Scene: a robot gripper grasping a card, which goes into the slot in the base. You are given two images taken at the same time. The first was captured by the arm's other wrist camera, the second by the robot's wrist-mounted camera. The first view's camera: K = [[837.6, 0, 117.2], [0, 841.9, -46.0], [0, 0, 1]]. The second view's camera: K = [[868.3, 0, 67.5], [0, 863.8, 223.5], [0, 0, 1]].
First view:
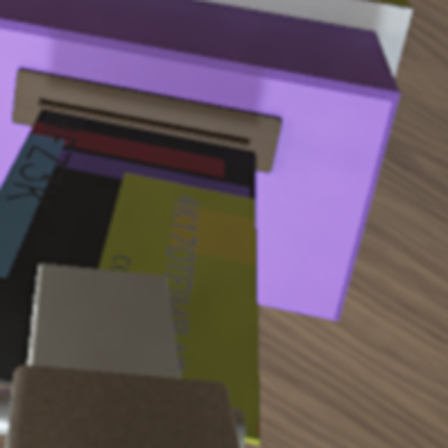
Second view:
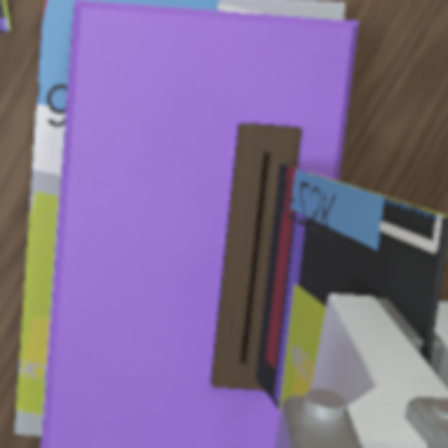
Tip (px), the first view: x=147, y=130
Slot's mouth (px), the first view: x=143, y=121
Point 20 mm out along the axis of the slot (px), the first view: x=133, y=163
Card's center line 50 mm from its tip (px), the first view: x=116, y=254
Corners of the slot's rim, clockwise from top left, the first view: x=44, y=100, x=244, y=139, x=244, y=143, x=44, y=104
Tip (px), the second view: x=268, y=273
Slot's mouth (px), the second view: x=255, y=260
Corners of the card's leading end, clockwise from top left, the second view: x=278, y=169, x=282, y=169, x=259, y=373, x=255, y=373
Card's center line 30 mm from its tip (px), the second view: x=306, y=303
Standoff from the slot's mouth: 7.2 mm
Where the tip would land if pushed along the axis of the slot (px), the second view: x=262, y=267
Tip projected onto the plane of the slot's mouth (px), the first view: x=150, y=116
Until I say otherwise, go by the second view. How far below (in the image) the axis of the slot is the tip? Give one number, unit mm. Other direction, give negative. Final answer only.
1.6
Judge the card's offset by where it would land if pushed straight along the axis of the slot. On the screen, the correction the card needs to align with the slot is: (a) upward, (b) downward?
(a) upward
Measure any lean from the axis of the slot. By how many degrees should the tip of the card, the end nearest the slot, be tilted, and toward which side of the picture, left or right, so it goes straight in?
1.7° to the right
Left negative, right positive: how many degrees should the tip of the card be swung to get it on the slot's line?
1.7°
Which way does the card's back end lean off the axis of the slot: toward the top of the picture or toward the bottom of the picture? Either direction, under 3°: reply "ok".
ok
